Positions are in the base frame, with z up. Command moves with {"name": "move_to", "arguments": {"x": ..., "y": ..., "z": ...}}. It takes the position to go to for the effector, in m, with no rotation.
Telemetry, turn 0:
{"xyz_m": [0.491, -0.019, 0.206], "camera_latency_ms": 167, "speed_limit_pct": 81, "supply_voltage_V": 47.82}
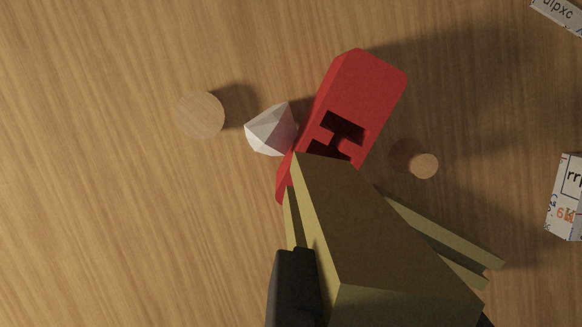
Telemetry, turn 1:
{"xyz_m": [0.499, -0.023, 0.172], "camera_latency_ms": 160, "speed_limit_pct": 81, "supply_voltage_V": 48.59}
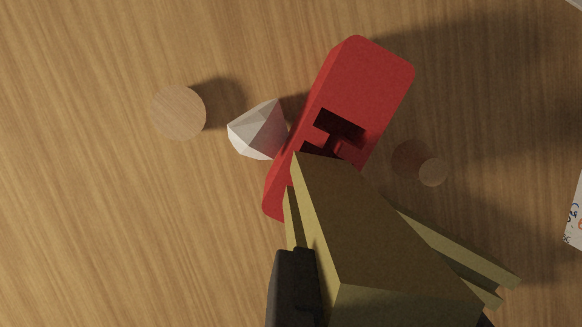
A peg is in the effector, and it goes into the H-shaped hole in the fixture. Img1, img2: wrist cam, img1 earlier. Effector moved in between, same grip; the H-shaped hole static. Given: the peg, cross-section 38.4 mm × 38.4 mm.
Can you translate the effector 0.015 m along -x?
{"name": "move_to", "arguments": {"x": 0.484, "y": -0.023, "z": 0.172}}

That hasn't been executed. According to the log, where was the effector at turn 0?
[0.491, -0.019, 0.206]

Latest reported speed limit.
81%
